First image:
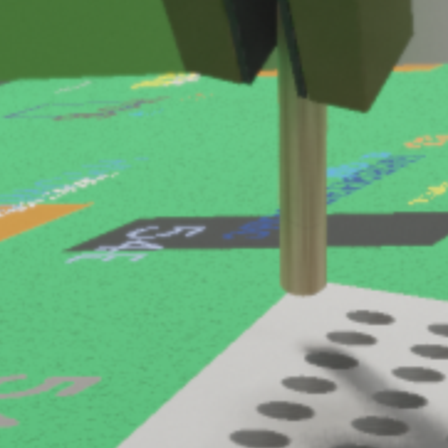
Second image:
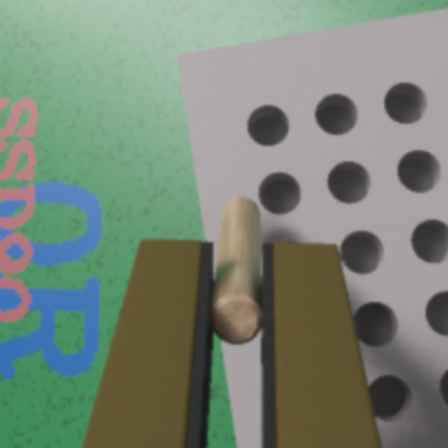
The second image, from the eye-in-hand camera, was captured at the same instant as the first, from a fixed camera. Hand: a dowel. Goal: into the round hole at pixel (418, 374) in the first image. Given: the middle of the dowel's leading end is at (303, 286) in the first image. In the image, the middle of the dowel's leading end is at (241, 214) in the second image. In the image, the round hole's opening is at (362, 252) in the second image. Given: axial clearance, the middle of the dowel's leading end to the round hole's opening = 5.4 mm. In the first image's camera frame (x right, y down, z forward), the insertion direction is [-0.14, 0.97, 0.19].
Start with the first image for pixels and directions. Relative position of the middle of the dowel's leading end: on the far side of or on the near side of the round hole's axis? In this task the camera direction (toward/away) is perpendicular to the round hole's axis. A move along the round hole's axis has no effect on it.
Far side
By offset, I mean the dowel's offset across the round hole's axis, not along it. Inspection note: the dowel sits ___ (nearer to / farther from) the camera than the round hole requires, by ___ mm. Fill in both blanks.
Farther from, 9.1 mm
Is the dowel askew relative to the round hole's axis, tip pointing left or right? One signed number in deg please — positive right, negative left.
5
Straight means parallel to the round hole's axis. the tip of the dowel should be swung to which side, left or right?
left
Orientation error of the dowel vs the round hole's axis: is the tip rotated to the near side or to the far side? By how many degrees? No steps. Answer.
Far side, 19 degrees
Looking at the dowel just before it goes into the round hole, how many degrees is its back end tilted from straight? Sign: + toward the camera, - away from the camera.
+19°
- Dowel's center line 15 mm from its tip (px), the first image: (302, 163)
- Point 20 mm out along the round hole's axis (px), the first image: (442, 183)
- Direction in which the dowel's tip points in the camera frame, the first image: [-0.08, 0.86, 0.51]
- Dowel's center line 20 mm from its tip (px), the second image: (239, 262)
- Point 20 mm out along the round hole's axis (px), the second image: (372, 240)
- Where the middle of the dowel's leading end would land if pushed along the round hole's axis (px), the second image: (243, 218)
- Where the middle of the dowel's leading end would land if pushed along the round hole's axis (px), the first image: (298, 336)
